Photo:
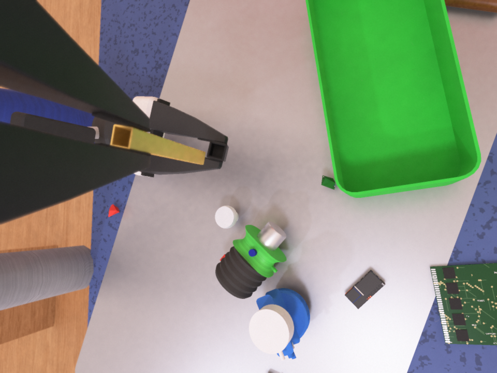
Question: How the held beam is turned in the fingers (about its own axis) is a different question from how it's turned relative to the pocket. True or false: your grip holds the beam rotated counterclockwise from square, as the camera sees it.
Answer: False
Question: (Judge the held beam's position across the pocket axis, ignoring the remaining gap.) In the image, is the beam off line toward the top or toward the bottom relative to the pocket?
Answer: Toward the bottom
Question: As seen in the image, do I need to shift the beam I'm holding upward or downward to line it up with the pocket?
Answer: upward
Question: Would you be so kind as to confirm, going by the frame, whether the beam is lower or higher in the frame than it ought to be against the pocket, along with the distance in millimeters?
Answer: Lower, 6.1 mm
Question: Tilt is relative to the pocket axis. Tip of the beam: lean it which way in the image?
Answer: Left
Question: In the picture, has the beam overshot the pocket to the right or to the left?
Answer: It has overshot to the left.
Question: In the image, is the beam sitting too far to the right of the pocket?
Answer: No
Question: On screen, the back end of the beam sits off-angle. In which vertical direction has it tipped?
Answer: Up
